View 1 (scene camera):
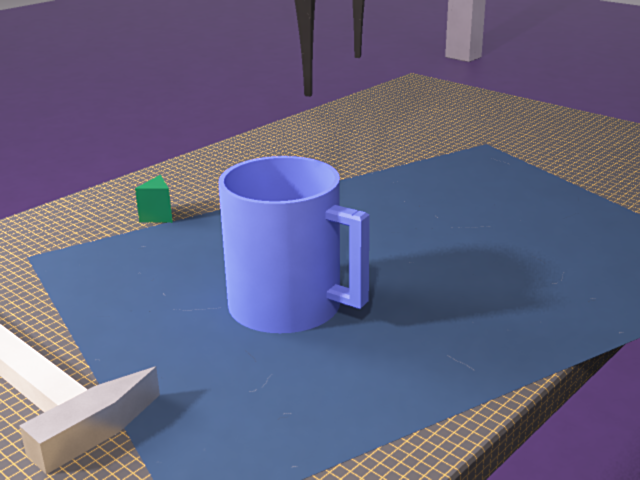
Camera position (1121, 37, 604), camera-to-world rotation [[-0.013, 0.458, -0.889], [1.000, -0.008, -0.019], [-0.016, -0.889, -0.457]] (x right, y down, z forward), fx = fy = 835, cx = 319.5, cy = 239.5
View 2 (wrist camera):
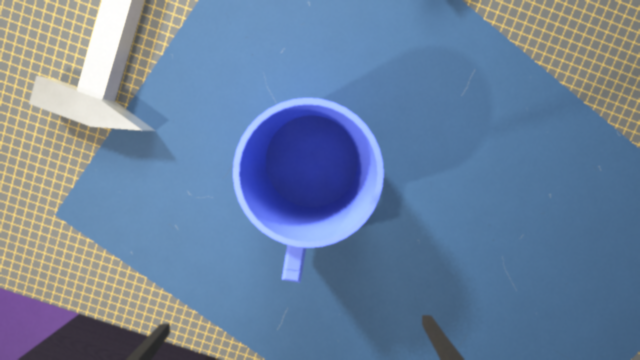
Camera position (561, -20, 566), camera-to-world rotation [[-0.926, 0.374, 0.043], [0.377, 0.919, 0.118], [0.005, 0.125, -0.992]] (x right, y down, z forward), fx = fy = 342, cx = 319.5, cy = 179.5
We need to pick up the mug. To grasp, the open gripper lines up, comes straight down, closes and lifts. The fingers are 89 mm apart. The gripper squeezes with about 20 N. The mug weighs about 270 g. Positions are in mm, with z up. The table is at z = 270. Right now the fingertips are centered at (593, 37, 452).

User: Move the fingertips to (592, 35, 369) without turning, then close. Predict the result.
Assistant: It slips out as the fingers close.

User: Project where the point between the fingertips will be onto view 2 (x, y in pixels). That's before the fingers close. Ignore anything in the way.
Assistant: (304, 244)
